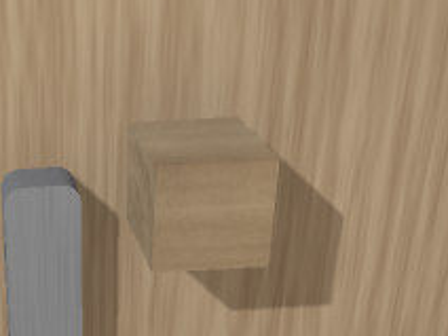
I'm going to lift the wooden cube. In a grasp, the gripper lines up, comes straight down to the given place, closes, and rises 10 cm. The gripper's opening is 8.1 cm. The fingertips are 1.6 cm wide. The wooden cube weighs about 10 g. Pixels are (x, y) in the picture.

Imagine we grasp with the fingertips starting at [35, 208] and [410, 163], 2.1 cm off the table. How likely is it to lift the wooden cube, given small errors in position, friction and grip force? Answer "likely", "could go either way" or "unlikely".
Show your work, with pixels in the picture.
Way in: clear.
The fingers overlap it by 0.5 cm from their tips.
Width at the pads: 2.5 cm
Once gripped, the pads press on it head-on.
Weight: about 10 g
Center of mass: [196, 191], 0.5 cm horizontally from the middle of where it's gripped
The pads can hold that.
Answer: likely
